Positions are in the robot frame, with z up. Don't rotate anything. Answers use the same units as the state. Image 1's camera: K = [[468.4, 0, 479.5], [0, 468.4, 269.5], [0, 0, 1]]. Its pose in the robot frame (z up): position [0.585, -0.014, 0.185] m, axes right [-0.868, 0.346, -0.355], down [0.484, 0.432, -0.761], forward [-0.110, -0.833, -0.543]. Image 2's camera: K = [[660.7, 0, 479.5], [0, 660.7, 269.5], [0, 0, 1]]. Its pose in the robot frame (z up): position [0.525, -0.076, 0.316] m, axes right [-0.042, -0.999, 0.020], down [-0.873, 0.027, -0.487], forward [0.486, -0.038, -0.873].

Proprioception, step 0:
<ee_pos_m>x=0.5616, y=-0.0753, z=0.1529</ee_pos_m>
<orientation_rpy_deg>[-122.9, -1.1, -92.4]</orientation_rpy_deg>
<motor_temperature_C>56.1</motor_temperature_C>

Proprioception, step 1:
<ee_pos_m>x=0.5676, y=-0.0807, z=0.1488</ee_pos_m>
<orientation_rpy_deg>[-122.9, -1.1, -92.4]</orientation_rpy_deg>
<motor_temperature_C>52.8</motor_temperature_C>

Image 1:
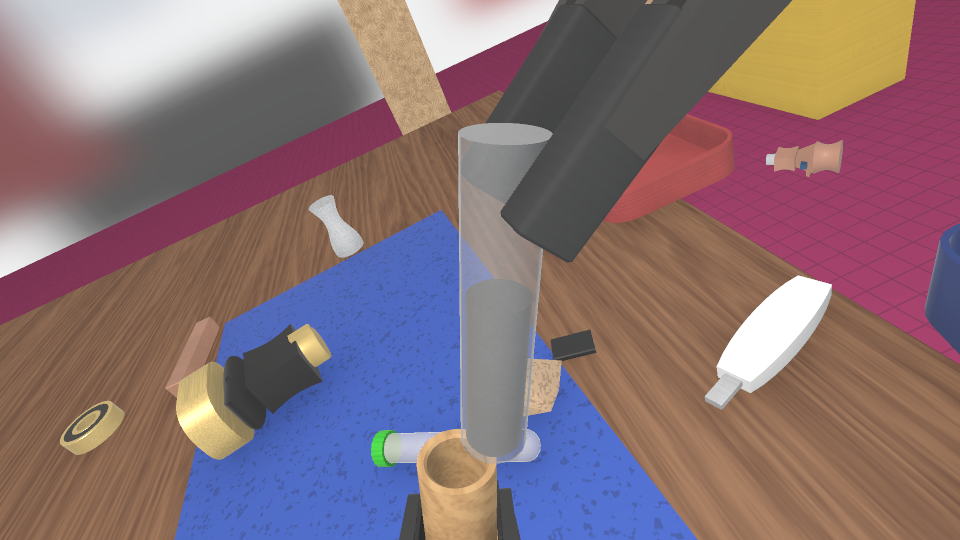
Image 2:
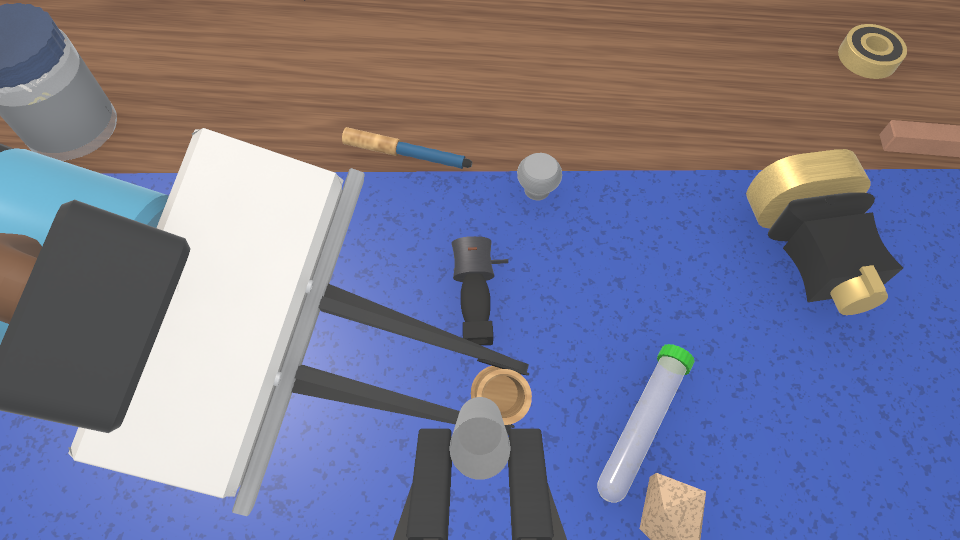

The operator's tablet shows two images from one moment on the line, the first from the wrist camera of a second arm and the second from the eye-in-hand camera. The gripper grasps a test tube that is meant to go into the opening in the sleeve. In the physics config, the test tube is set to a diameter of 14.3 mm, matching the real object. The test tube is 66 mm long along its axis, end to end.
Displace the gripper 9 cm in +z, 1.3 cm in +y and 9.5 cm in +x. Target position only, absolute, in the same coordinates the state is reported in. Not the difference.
x=0.6626, y=-0.0677, z=0.2388
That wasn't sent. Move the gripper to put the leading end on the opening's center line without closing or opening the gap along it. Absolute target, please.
x=0.5733, y=-0.0901, z=0.1510
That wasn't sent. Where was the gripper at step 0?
x=0.5616, y=-0.0753, z=0.1529
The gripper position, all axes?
x=0.5676, y=-0.0807, z=0.1488
